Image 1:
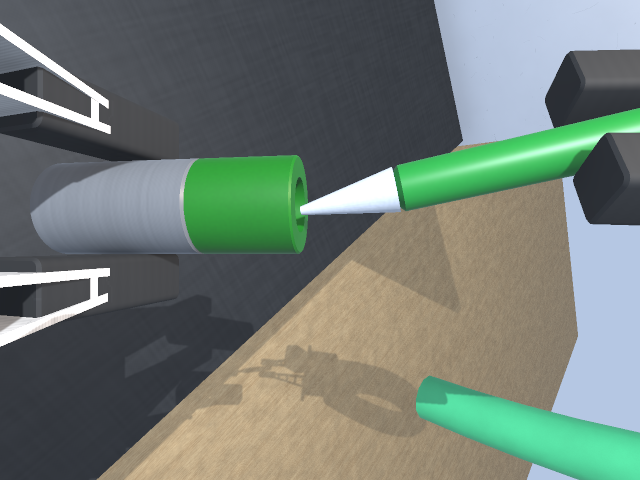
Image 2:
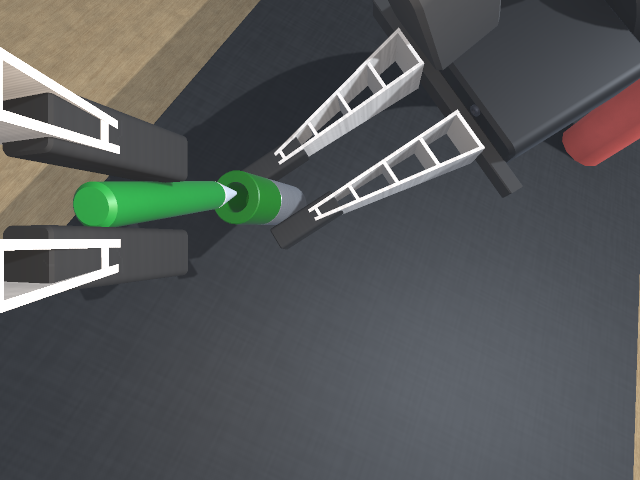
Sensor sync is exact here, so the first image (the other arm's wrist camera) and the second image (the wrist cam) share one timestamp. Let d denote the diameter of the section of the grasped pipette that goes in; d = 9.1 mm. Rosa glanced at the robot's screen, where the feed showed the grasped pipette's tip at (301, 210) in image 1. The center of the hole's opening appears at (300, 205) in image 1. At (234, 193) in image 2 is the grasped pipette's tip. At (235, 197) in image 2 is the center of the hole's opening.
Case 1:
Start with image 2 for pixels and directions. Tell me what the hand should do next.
Swing the grasped pipette's tail end 5° up in the image and 10° away from the camera, pivoting on its tip. Move the grasped pipette 0.15 cm down in the image. Then push it straight in.
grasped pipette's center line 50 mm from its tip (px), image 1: (562, 152)
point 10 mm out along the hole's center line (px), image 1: (348, 204)
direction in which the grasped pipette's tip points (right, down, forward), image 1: [-0.96, 0.20, 0.19]
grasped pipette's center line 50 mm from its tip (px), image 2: (163, 199)
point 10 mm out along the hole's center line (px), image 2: (220, 195)
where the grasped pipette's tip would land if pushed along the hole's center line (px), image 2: (234, 193)
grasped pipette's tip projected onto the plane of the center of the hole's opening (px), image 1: (299, 210)
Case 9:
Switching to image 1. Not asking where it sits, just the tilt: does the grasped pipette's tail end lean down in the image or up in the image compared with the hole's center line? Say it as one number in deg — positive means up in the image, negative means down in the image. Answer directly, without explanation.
+11
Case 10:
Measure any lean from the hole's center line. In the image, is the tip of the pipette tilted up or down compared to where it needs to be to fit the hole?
down
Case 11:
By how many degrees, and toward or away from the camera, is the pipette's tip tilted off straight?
3 degrees, away from the camera.
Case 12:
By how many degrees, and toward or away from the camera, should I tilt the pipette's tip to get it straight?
3 degrees, toward the camera.
